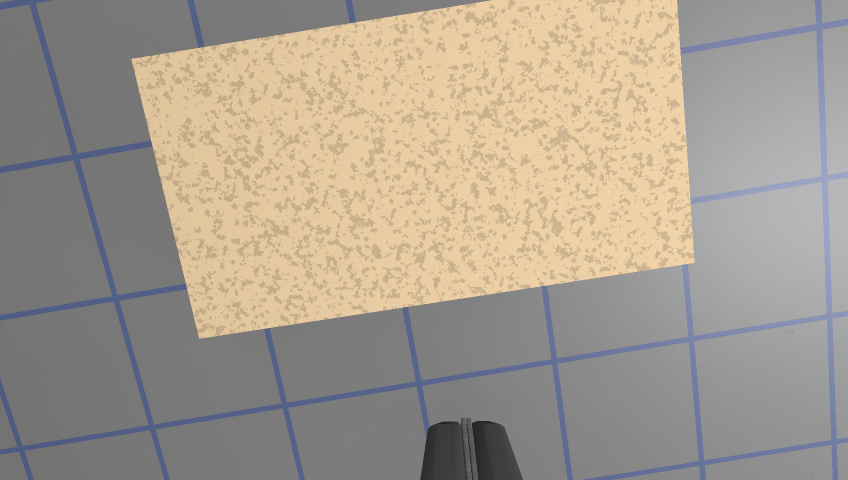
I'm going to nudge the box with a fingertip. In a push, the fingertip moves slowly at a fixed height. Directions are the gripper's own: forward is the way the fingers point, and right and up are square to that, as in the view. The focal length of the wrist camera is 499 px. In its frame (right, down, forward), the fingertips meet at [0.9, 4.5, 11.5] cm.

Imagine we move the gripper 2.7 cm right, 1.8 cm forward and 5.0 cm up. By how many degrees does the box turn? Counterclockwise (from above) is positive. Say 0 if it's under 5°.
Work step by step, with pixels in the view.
The push goes from [465, 435] to [594, 201].
In the view, it goes mostly up.
The center of mass is at [423, 163].
The push's line passes right of the center of mass.
Pushing up, right of the center of mass, turns it counterclockwise.
Answer: 19
